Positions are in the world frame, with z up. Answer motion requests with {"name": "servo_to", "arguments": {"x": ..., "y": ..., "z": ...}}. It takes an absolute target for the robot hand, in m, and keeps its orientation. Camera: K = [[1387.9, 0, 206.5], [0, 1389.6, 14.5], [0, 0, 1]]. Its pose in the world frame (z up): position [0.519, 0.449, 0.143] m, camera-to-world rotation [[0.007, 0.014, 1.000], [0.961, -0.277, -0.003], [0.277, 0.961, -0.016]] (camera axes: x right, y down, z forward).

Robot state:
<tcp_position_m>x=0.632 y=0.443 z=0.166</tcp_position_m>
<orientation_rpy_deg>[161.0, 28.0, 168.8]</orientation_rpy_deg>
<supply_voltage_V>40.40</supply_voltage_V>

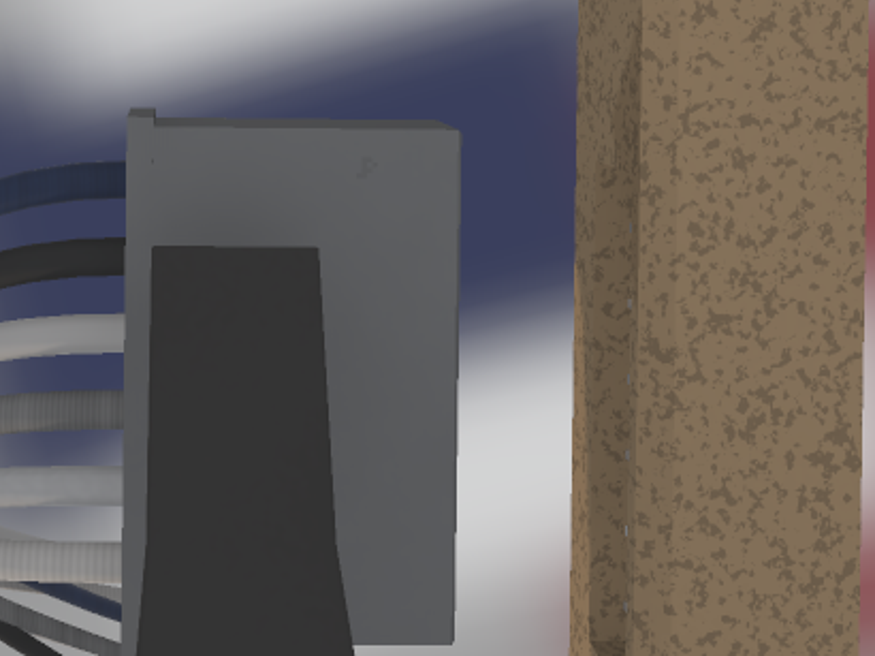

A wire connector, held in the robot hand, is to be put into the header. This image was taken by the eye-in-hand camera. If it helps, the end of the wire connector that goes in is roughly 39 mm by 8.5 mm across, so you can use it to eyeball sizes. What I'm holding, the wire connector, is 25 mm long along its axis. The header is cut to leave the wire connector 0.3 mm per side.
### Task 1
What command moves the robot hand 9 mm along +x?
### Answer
{"name": "servo_to", "arguments": {"x": 0.641, "y": 0.443, "z": 0.166}}

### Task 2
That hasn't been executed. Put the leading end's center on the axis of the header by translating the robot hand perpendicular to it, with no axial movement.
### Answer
{"name": "servo_to", "arguments": {"x": 0.632, "y": 0.442, "z": 0.169}}
